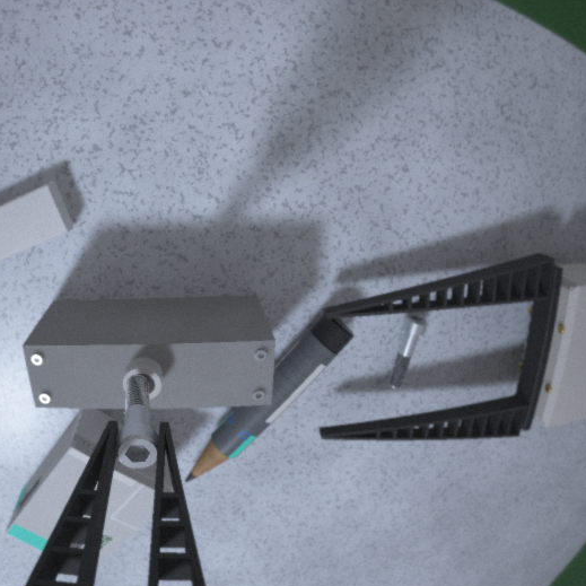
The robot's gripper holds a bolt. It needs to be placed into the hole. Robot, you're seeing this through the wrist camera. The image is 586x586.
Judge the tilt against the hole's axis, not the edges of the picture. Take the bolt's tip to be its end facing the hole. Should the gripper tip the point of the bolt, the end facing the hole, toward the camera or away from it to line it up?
Toward the camera

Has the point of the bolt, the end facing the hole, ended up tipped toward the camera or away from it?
Away from it

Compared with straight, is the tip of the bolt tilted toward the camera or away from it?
The tip is tilted 2° away from the camera.

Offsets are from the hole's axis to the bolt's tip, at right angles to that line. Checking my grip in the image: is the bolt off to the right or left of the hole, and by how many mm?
Left, 1.6 mm

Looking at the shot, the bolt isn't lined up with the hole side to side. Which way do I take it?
Right

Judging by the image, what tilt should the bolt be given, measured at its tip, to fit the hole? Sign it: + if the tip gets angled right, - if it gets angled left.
5°

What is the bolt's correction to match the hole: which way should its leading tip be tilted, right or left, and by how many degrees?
Right, 5 degrees

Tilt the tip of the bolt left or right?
Right

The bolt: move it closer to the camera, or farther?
Farther

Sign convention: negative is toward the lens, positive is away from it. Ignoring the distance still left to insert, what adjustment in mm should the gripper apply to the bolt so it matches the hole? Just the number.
3.1
